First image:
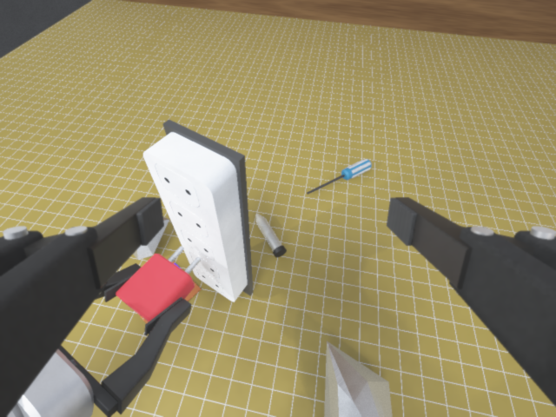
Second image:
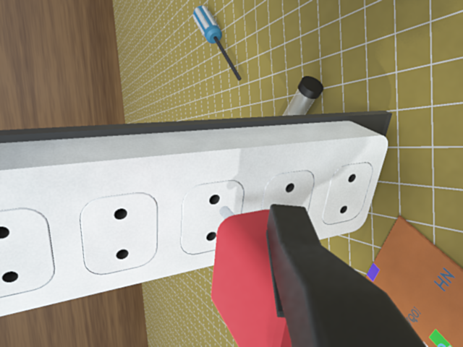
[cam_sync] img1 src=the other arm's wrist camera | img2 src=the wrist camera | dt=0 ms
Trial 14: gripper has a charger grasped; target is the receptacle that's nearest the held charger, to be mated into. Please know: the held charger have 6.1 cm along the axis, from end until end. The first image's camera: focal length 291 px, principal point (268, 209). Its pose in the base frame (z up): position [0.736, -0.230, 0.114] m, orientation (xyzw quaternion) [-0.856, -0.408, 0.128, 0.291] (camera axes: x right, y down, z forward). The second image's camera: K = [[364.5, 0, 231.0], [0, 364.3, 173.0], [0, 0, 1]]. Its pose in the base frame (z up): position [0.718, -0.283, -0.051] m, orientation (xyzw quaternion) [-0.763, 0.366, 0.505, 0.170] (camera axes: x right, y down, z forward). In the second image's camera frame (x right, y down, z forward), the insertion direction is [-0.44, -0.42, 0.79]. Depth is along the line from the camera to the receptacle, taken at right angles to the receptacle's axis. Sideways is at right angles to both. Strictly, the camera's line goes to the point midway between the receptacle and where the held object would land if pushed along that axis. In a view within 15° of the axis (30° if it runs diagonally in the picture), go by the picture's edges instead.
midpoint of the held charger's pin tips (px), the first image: (190, 252)
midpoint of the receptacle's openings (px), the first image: (197, 245)
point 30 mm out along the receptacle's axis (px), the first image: (173, 271)
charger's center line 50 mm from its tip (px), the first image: (147, 300)
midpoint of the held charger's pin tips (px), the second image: (221, 229)
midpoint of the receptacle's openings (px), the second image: (212, 218)
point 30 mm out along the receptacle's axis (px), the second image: (244, 260)
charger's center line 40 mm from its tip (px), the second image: (271, 294)
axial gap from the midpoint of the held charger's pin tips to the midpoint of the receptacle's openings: 8.9 mm
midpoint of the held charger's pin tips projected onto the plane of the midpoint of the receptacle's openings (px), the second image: (213, 218)
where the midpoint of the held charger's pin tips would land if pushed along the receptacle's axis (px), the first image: (197, 245)
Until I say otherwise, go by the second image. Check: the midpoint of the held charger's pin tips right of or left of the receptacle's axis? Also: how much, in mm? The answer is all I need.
right, 0.1 mm
